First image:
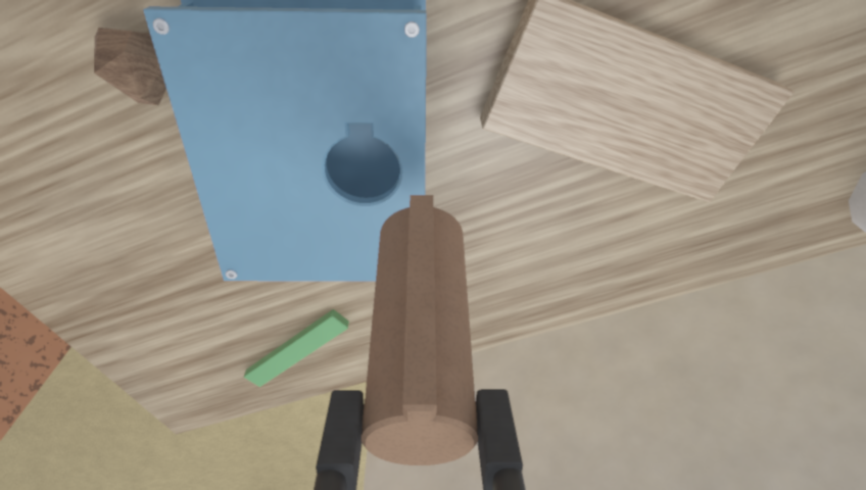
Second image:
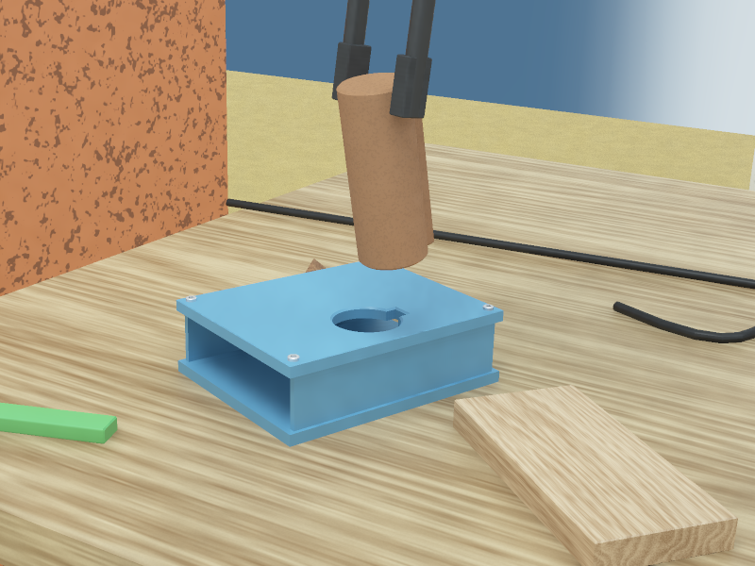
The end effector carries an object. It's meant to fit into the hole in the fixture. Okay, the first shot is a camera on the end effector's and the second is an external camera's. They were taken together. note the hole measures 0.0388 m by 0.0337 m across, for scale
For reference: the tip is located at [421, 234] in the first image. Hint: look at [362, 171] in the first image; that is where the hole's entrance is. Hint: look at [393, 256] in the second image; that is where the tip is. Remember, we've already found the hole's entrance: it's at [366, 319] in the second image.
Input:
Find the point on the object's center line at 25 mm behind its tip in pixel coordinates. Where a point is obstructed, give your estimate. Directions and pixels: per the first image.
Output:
[421, 284]
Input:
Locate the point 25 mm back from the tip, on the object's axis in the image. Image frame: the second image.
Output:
[387, 205]
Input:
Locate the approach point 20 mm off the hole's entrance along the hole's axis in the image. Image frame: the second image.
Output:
[367, 280]
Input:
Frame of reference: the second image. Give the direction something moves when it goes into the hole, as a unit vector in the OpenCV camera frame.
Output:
[-0.03, 0.95, 0.32]
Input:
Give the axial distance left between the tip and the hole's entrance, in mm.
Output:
40.1
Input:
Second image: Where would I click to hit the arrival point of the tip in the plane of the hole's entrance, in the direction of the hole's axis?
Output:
[390, 338]
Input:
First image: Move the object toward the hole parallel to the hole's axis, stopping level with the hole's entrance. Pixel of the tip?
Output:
[421, 184]
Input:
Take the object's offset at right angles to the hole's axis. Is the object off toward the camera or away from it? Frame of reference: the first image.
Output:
away
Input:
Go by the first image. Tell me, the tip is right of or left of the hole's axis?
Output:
Right
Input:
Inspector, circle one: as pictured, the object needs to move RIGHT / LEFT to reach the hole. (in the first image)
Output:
Left
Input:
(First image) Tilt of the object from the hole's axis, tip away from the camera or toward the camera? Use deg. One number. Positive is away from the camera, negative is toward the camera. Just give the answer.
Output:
-10
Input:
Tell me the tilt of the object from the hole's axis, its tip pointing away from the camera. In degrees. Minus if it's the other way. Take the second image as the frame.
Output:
6
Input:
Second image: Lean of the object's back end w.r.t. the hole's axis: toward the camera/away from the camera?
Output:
Toward
